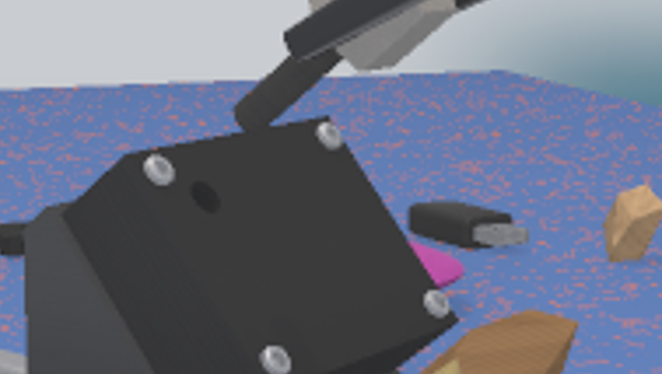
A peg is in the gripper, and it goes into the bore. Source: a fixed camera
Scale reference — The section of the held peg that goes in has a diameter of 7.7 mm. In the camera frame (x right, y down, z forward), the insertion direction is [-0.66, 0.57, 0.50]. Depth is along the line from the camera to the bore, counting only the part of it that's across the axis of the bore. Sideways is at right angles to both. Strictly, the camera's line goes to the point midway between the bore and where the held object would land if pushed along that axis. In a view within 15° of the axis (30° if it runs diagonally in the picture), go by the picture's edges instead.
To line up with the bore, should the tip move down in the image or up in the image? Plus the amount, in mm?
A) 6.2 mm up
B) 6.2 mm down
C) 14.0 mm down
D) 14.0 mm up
B
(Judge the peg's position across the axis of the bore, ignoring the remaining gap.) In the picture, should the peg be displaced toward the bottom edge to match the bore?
Yes
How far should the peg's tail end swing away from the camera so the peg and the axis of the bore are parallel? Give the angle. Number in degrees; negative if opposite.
0
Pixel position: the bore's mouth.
(206, 197)
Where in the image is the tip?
(244, 122)
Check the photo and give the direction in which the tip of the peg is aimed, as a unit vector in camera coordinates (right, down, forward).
[-0.66, 0.57, 0.50]
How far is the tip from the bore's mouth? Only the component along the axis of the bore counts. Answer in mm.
18.3 mm
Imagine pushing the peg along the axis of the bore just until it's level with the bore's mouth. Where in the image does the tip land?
(188, 172)
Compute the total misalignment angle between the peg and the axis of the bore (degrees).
0 degrees
